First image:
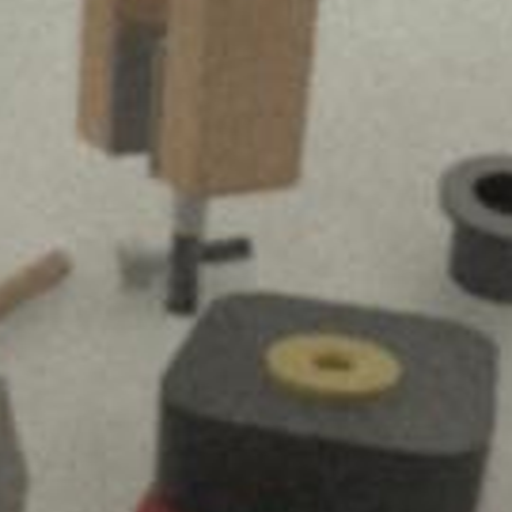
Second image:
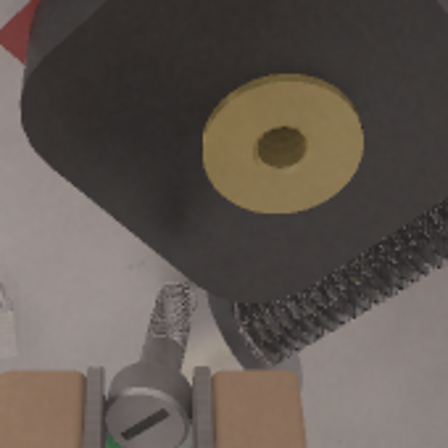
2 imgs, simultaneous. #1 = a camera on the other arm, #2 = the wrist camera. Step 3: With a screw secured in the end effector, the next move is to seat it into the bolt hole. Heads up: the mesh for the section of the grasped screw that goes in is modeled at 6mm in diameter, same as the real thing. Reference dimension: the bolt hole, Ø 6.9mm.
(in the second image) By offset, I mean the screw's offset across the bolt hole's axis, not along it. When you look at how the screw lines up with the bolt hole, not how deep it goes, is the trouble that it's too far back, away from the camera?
Yes

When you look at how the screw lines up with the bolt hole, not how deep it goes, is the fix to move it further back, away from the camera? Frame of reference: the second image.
No

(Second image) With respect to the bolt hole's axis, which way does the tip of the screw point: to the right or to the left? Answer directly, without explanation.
Right

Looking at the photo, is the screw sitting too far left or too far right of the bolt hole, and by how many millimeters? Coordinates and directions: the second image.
Too far left, 16.5 mm

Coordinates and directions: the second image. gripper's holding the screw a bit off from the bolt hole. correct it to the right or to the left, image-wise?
to the right

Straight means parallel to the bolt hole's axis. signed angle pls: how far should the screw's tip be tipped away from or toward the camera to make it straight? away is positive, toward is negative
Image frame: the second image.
-8.2°
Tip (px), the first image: x=180, y=314
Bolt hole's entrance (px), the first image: x=333, y=361
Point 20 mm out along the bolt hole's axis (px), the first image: x=347, y=247
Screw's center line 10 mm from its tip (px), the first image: x=185, y=253
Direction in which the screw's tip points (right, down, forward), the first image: [-0.10, 0.97, 0.21]
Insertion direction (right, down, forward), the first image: [-0.10, 0.91, 0.41]
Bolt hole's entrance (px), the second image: x=282, y=150
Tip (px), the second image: x=177, y=297
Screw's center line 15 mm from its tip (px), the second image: x=161, y=359
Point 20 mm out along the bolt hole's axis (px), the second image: x=295, y=244
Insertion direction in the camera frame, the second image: [0.01, -0.71, 0.70]
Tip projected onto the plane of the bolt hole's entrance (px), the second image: x=176, y=268
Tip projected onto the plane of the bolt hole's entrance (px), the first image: x=178, y=350

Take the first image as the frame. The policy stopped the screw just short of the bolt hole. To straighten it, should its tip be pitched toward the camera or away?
Its tip should be pitched away from the camera.

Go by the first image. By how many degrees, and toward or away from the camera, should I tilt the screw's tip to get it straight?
11.9 degrees, away from the camera.

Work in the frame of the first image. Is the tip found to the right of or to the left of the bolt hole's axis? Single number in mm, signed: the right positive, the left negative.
-25.6

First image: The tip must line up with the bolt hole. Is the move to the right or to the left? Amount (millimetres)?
Right, 25.6 mm
